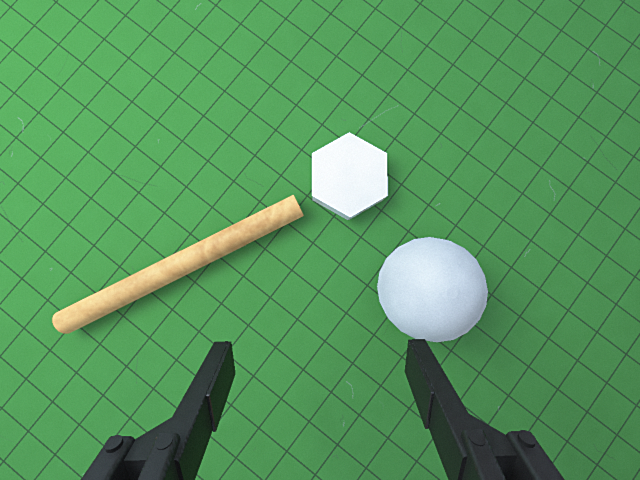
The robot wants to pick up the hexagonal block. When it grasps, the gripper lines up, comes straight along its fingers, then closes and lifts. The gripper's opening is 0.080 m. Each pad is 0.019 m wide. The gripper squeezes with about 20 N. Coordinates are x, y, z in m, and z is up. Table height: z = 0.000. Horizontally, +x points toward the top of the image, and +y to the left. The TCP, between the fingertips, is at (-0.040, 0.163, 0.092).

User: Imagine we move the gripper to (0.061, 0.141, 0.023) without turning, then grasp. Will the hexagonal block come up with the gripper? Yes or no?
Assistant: No

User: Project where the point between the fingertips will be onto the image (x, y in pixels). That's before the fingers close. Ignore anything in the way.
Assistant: (349, 182)

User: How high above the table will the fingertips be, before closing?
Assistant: 0.023 m

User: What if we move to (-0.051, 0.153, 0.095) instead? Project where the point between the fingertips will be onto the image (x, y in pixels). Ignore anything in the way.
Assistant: (341, 383)

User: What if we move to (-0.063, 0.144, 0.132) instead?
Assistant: (378, 467)
